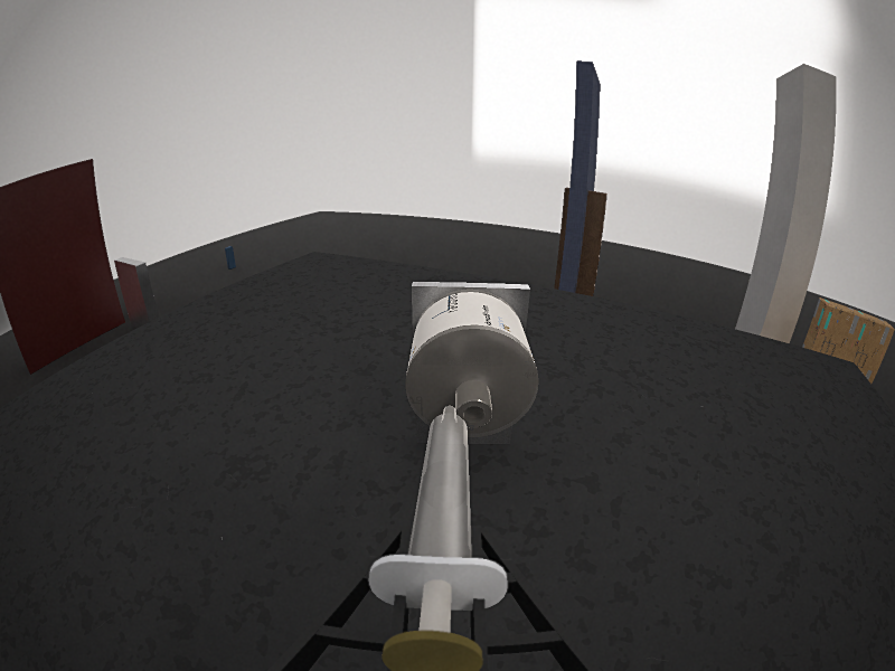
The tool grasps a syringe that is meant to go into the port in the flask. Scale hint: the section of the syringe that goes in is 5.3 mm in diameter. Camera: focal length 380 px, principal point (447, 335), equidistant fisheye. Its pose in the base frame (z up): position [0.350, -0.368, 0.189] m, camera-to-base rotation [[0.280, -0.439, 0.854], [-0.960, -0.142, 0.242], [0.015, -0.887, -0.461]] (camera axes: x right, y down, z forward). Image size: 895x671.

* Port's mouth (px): (474, 414)
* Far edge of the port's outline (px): (474, 422)
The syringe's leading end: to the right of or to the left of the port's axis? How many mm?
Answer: 9 mm left
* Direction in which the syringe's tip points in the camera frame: [0.03, -0.20, 0.98]
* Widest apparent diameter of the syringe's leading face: 12 px
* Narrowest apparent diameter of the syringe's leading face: 11 px
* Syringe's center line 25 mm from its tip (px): (447, 446)
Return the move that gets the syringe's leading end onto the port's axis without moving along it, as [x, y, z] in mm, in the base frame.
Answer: [2.4, -8.7, -8.1]
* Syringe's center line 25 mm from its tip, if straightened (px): (448, 465)
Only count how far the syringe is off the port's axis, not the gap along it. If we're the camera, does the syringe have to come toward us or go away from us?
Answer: away from us
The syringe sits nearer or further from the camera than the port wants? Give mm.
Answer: Nearer, 9 mm.
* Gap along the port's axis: 8 mm
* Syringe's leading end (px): (449, 411)
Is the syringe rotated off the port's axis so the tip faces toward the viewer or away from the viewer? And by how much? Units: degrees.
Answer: 16° away
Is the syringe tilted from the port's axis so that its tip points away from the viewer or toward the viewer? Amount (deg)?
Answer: 16° away
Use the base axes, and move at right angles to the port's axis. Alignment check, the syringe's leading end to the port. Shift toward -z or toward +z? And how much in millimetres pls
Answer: 8 mm -z
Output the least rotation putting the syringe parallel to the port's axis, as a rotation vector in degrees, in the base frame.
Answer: [4, -15, 1]
